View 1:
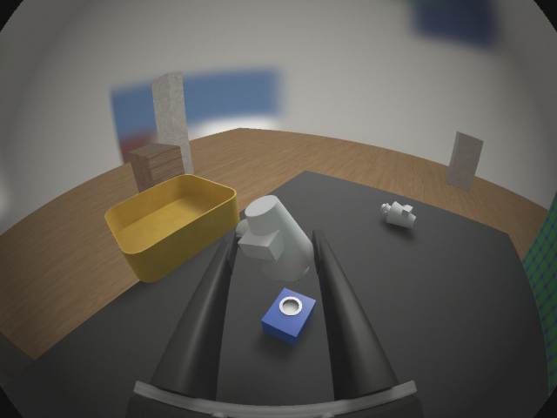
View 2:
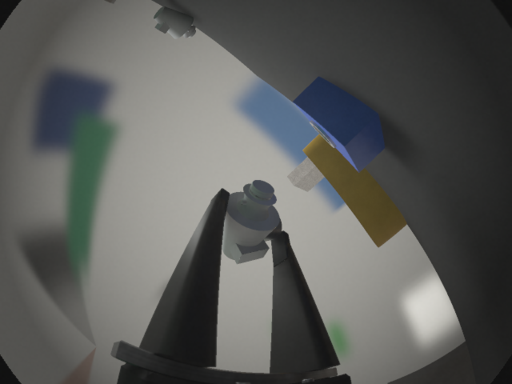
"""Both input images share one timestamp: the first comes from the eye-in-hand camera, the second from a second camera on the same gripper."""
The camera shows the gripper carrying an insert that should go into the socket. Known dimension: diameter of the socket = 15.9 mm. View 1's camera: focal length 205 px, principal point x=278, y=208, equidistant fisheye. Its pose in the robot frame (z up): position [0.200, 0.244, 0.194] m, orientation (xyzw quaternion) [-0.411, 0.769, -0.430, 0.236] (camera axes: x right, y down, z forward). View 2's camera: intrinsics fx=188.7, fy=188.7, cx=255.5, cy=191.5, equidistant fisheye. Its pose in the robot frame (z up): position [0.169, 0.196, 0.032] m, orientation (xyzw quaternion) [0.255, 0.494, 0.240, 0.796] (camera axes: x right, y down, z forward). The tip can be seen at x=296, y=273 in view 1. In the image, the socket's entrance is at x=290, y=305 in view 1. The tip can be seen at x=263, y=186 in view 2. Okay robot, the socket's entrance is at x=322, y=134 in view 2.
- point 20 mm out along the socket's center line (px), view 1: x=291, y=293
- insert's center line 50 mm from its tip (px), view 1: x=270, y=224
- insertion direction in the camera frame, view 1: [0.01, 0.85, 0.52]
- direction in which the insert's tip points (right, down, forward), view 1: [0.37, 0.80, 0.48]
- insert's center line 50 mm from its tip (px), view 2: x=239, y=238
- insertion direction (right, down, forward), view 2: [0.66, -0.64, -0.38]
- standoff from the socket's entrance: 0.048 m
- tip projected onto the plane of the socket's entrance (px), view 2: x=319, y=132
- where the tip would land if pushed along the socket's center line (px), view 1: x=293, y=306

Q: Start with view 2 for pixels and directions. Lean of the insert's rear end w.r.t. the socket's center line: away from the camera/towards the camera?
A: away

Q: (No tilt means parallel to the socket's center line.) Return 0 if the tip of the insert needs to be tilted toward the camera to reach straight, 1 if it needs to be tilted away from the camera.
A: 1

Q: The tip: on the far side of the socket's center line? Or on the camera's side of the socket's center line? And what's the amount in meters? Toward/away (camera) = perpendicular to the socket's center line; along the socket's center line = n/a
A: camera's side, 0.002 m

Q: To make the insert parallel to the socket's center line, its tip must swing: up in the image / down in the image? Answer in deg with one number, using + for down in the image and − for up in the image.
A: 19.1

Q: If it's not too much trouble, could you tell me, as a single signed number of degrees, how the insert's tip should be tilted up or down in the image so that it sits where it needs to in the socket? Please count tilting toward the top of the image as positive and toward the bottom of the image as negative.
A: -19.1°

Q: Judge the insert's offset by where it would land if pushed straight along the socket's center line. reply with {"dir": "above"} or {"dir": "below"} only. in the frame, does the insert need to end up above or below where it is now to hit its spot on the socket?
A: {"dir": "below"}

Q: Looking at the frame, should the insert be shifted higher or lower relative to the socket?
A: Lower
